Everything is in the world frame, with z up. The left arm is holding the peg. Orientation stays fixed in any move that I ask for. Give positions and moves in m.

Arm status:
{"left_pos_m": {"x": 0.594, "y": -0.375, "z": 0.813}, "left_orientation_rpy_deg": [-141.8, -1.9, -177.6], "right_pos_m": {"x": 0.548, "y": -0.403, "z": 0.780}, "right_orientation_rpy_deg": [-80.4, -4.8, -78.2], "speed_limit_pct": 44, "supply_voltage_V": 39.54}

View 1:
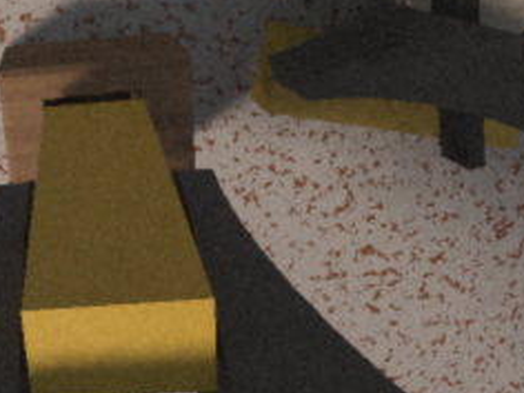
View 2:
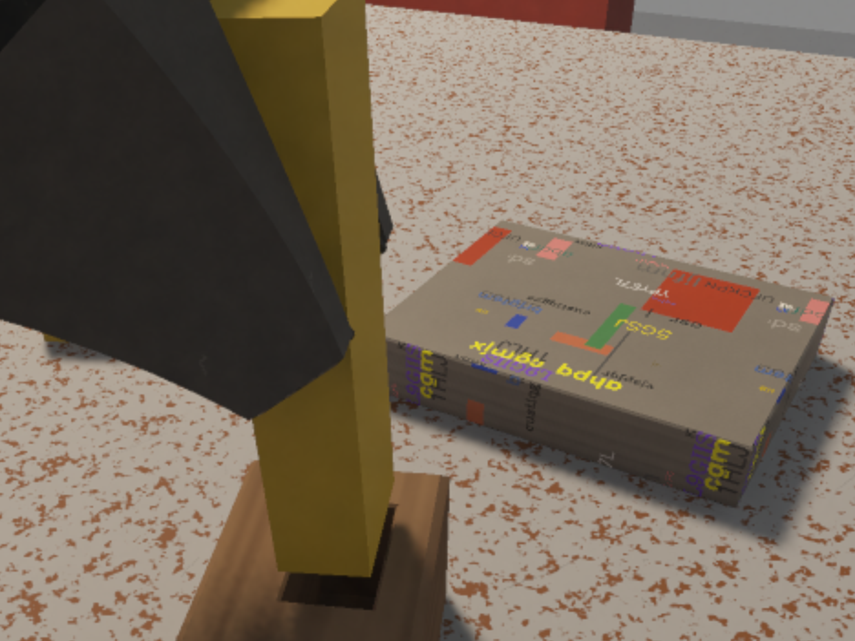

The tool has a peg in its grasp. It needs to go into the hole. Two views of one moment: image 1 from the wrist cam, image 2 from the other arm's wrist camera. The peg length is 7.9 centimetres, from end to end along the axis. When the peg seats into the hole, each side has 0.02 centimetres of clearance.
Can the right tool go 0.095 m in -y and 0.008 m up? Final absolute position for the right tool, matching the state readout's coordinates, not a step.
{"x": 0.548, "y": -0.498, "z": 0.788}
